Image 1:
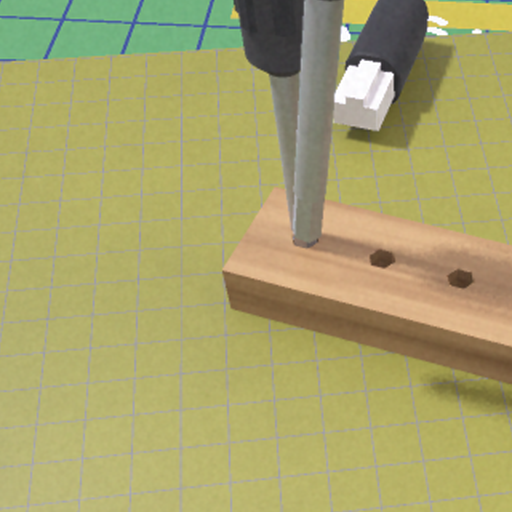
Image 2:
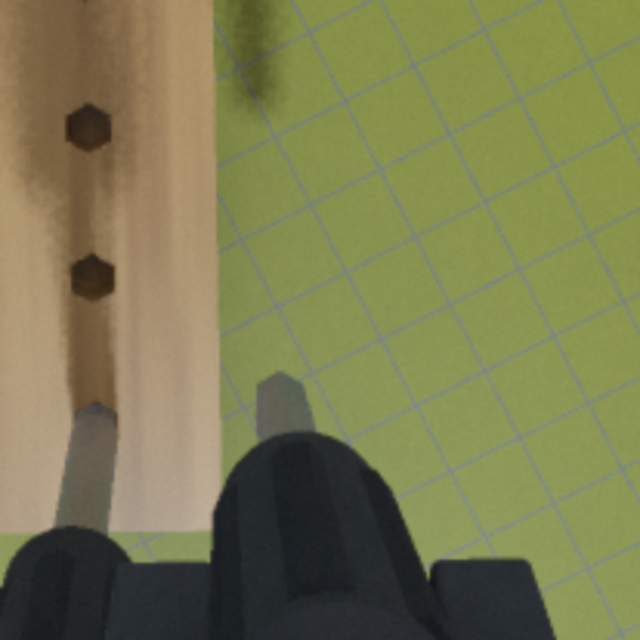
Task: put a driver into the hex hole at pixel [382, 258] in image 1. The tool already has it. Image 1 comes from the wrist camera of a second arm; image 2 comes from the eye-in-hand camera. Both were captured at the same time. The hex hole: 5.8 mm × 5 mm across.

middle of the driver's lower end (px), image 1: (306, 232)
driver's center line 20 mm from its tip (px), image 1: (313, 145)
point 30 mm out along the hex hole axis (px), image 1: (377, 139)
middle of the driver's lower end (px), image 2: (280, 396)
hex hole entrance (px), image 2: (92, 279)
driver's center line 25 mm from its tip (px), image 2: (289, 446)
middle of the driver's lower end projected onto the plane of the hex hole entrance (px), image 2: (270, 330)
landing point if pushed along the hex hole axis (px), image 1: (317, 319)

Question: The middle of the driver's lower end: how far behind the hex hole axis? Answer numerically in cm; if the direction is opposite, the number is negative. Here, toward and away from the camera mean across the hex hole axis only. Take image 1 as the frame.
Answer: -1.59

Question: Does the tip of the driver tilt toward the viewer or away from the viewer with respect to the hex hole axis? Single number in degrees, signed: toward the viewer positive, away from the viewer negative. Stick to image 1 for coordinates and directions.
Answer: -3

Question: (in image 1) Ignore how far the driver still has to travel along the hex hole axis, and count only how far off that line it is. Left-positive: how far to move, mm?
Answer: -14.1 mm

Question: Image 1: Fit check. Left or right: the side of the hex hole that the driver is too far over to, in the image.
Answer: Left

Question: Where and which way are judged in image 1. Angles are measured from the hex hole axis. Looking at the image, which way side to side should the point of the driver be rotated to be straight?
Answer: Right

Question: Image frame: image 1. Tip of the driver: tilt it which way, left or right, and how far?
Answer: 8° to the right

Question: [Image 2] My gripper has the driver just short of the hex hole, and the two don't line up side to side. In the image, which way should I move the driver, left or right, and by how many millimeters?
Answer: Left, 20.5 mm

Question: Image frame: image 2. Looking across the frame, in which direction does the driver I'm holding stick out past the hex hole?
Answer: To the right.
